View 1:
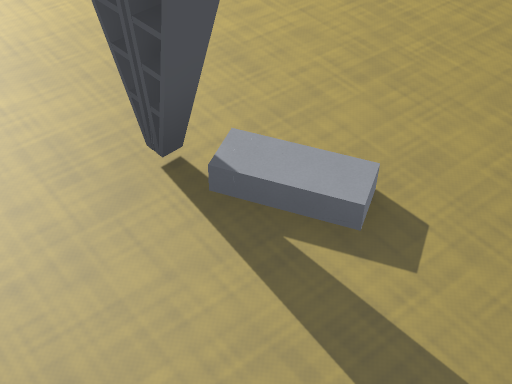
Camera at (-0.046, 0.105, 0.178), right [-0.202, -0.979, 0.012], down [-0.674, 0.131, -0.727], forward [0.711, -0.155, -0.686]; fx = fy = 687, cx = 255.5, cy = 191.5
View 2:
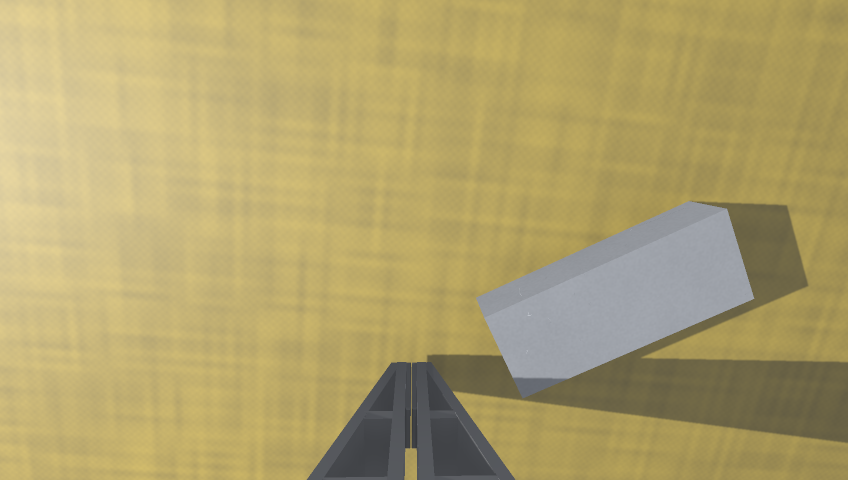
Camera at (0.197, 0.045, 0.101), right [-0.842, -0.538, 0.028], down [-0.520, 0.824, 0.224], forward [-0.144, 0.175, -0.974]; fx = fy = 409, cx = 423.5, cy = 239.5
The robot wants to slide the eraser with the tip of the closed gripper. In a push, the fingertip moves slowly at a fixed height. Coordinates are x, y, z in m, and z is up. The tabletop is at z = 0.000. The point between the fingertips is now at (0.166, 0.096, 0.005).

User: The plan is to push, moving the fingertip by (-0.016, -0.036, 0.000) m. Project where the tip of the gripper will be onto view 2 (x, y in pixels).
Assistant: (540, 300)

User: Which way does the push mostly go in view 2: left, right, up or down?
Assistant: right

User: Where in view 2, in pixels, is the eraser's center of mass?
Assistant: (607, 298)

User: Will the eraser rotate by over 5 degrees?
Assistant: Yes.

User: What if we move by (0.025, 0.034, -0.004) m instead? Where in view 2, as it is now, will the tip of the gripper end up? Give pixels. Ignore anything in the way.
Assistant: (270, 423)

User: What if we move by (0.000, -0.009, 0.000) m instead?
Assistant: (430, 351)
